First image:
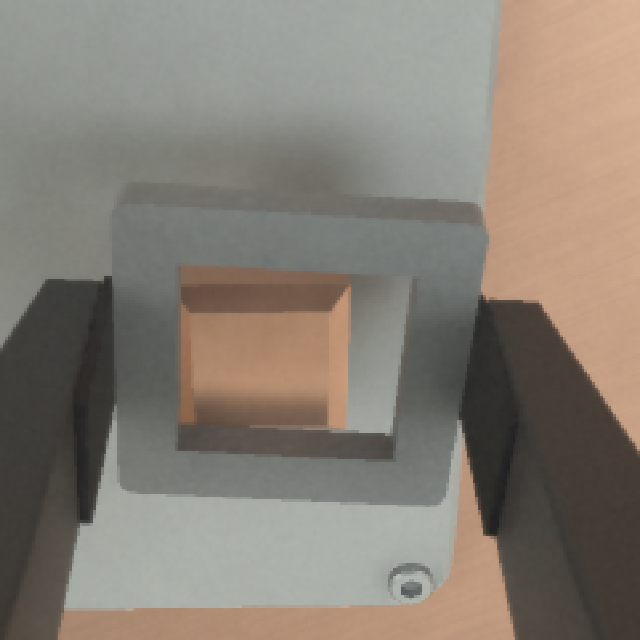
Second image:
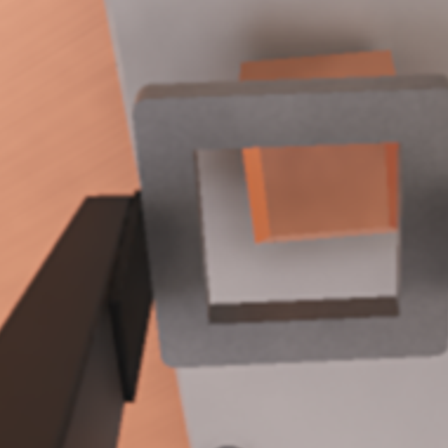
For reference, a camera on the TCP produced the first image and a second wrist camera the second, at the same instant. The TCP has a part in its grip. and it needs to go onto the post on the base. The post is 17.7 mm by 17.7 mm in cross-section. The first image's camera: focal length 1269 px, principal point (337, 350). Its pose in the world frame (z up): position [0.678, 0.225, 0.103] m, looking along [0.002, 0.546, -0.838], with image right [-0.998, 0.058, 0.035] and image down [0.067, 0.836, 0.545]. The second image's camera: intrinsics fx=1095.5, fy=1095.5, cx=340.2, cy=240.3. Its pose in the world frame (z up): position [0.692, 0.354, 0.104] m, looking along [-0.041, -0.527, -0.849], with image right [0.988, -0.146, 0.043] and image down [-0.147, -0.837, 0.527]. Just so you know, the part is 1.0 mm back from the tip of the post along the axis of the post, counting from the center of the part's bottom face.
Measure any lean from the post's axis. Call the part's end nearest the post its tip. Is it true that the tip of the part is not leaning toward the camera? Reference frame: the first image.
No
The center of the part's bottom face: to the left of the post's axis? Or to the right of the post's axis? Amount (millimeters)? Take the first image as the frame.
3.1 mm right
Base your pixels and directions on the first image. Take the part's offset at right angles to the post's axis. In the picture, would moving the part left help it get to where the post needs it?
Yes
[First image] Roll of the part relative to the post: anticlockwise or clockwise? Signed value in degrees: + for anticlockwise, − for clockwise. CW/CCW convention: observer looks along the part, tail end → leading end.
-3.4
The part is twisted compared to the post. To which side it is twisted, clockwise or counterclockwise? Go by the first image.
Clockwise
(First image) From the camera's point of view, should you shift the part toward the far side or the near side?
The far side
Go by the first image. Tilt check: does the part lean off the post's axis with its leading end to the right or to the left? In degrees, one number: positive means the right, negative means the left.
0.9
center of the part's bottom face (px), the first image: (292, 341)
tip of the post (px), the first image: (260, 371)
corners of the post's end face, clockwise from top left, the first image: (189, 313), (330, 312), (328, 425), (195, 426)
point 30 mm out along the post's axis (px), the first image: (254, 579)
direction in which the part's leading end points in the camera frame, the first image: [-0.02, -0.58, 0.82]
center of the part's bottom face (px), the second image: (300, 218)
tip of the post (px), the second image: (325, 179)
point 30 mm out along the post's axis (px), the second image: (335, 343)
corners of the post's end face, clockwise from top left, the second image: (256, 129), (383, 118), (389, 226), (270, 236)
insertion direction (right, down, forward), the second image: [-0.04, -0.53, 0.85]
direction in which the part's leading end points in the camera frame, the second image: [-0.06, -0.49, 0.87]
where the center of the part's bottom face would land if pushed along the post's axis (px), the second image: (300, 213)
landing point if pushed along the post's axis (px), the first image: (292, 336)
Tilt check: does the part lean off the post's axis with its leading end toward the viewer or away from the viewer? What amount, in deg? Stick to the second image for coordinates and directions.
2.2° away
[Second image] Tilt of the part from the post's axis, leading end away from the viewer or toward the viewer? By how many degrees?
2.2° away
